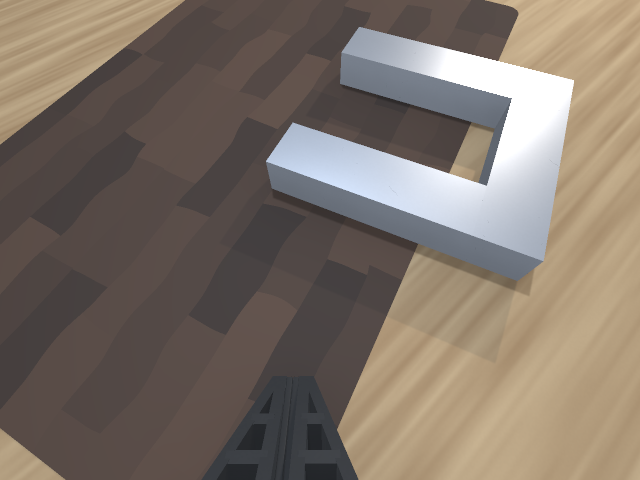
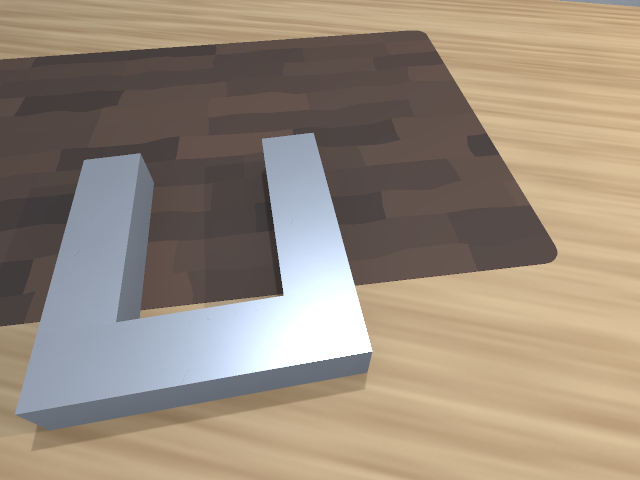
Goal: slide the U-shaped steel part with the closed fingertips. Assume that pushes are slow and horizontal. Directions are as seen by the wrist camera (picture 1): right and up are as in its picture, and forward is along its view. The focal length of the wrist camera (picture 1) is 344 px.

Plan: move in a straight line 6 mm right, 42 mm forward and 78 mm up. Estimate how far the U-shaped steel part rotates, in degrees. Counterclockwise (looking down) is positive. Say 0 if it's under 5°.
-12

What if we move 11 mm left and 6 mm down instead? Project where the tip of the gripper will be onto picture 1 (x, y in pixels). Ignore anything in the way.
(259, 402)

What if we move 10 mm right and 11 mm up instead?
(324, 348)
